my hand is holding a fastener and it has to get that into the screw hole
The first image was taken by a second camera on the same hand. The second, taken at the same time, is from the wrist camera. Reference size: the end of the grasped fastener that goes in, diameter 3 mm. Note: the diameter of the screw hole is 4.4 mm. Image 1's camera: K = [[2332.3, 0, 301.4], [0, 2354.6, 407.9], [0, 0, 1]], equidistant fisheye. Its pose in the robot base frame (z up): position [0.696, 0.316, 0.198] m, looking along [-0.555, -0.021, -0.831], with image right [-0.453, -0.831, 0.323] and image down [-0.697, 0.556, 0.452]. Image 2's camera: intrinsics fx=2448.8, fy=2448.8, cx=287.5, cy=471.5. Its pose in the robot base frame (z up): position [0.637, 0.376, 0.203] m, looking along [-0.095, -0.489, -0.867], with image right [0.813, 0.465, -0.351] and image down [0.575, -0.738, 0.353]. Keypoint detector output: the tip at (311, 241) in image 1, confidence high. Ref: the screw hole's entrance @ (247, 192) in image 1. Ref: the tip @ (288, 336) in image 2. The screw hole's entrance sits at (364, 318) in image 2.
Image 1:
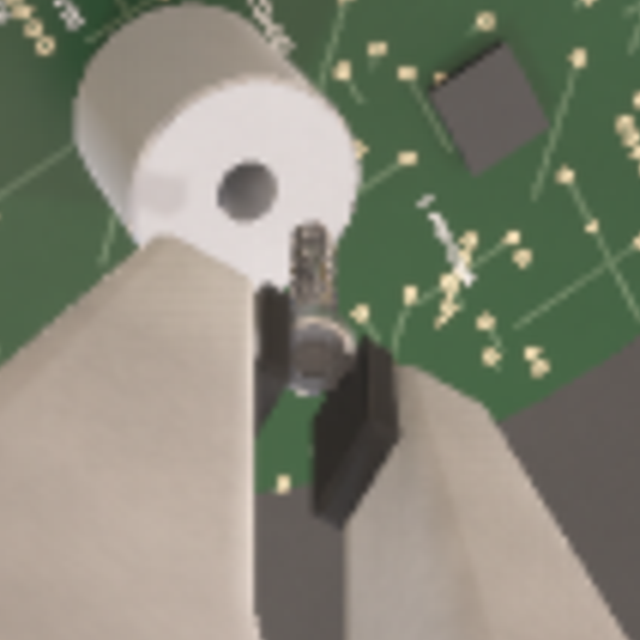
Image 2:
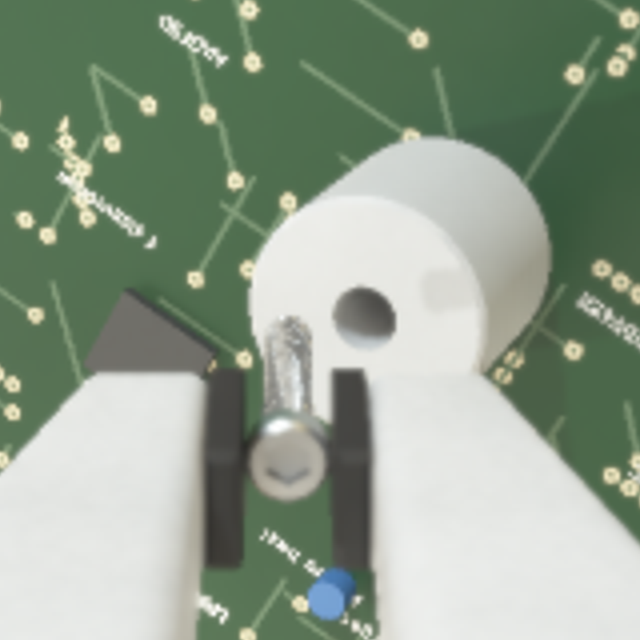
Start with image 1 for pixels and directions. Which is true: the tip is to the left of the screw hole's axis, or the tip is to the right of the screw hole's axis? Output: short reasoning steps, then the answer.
Tip at (311, 241), screw hole at (247, 192)
Gap along the axis ≈ 5.2 mm
Pushed straight in, it lands at (287, 211)
Its miss has a component of 39.6 px right
Scale that way ≈ 14.08 px/mm
Offset = 39.6 / 14.08 = 2.8 mm
Answer: Right
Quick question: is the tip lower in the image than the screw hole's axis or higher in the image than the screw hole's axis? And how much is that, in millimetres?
Lower, 1.8 mm
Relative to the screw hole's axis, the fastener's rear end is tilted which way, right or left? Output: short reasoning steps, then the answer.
Tip at (311, 241)
20 mm back along its center line: (313, 335)
If it were straight, that would be at (421, 374)
The difference has a component of 103.0 px left
At about 16.12 px/mm, that's 103.0 / 16.12 = 6.4 mm
Its rear end leans asin(6.4 / 20) = 19° that way, so its tip points right
Answer: Left
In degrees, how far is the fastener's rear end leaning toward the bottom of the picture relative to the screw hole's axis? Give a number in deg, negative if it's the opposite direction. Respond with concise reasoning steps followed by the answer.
Tip at (311, 241)
20 mm back along its center line: (313, 335)
If it were straight, that would be at (421, 374)
The difference has a component of 45.8 px toward the top of the picture
At about 15.24 px/mm, that's 45.8 / 15.24 = 3.0 mm
Its rear end leans asin(3.0 / 20) = 9° that way, so its tip points toward the bottom of the picture
Answer: -9
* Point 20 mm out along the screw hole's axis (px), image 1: (347, 316)
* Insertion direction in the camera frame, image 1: [-0.32, -0.45, 0.83]
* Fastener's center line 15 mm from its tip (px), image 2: (288, 410)
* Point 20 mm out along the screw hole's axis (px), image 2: (252, 421)
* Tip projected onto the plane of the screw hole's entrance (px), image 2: (315, 311)
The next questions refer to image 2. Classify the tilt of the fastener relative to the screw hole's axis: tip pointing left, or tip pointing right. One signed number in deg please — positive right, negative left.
-21
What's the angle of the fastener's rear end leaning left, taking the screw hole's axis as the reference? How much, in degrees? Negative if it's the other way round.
-21
